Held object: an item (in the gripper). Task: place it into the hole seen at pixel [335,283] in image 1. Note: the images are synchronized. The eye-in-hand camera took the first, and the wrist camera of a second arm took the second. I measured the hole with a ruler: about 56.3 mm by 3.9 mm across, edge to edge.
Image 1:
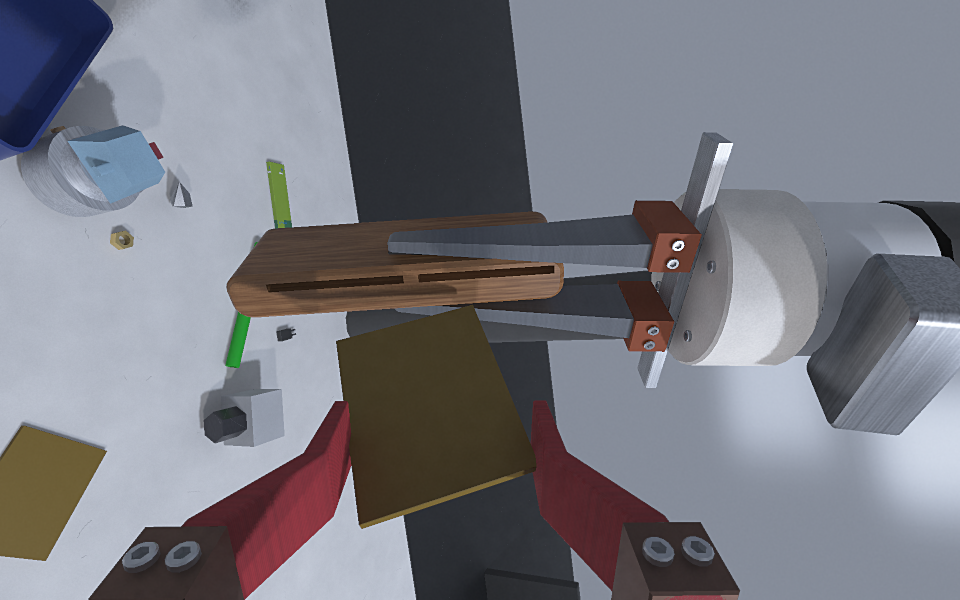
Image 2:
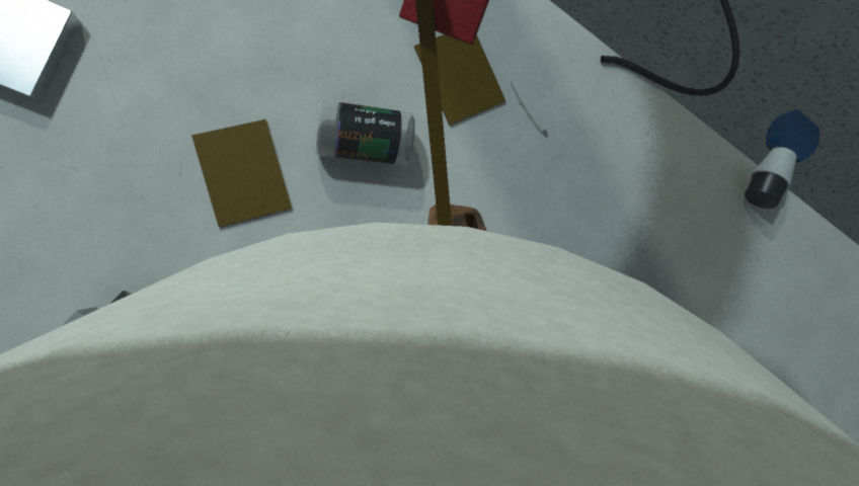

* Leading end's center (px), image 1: (406, 324)
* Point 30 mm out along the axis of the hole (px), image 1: (317, 328)
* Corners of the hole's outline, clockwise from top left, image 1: (265, 284), (402, 275), (404, 283), (268, 292)
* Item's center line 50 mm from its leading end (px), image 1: (435, 433)
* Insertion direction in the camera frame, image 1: [-0.04, -0.56, 0.83]
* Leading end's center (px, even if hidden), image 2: (442, 195)
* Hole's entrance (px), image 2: (473, 228)
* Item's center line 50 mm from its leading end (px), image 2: (424, 7)
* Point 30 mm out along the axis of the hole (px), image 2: (485, 140)
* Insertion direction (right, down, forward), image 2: [-0.12, 0.96, 0.24]
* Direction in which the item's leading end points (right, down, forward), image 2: [0.10, 0.88, 0.47]
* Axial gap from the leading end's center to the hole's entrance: 14.5 mm
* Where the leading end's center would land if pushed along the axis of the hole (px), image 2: (436, 244)
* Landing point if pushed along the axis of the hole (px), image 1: (409, 304)

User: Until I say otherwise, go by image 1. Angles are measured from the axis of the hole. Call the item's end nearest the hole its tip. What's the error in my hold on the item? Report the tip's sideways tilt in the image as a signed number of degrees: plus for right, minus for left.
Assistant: -18.0°

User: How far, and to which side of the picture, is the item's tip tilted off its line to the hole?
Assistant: 18.0° to the left

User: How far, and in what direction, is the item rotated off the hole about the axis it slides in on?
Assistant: 2.1 degrees counterclockwise

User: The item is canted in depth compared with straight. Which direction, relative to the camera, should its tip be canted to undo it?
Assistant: Away from the camera

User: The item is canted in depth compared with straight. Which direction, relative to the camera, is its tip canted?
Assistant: Toward the camera

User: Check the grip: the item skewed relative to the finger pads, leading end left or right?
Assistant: Left

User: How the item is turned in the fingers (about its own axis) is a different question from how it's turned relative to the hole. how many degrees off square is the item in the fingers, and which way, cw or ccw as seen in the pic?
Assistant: 4.4° ccw

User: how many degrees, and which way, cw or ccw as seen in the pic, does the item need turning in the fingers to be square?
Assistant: 4.4° cw

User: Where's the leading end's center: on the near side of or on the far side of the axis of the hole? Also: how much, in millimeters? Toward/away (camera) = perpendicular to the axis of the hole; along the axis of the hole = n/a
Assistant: Far side, 0.4 mm

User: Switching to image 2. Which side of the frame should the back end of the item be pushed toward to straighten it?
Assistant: Right
